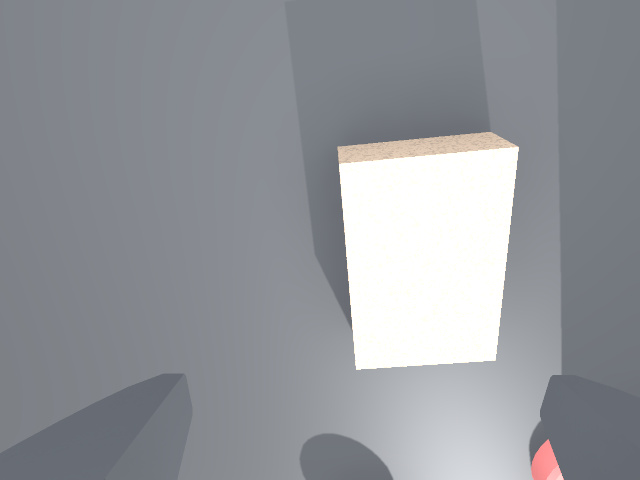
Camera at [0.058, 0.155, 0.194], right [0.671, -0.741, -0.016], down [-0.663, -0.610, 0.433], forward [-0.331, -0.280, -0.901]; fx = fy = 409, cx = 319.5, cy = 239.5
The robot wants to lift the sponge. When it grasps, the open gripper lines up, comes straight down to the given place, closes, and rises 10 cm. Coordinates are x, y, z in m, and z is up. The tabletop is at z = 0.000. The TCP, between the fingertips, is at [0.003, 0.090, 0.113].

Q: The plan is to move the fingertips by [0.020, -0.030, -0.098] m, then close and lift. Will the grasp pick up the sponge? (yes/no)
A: yes

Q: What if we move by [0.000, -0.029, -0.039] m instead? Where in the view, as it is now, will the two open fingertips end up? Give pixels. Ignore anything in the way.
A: [285, 352] and [540, 352]

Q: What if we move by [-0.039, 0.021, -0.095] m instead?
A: [167, 267] and [359, 267]

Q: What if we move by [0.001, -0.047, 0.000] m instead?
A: [319, 469] and [639, 472]

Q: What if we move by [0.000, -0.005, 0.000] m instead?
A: [206, 402] and [556, 404]

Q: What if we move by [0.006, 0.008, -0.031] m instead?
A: [208, 297] and [500, 297]

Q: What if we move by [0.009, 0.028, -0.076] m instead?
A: [201, 202] and [434, 201]

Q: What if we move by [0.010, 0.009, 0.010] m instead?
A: [169, 383] and [581, 385]

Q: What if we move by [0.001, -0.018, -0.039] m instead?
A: [264, 333] and [525, 334]
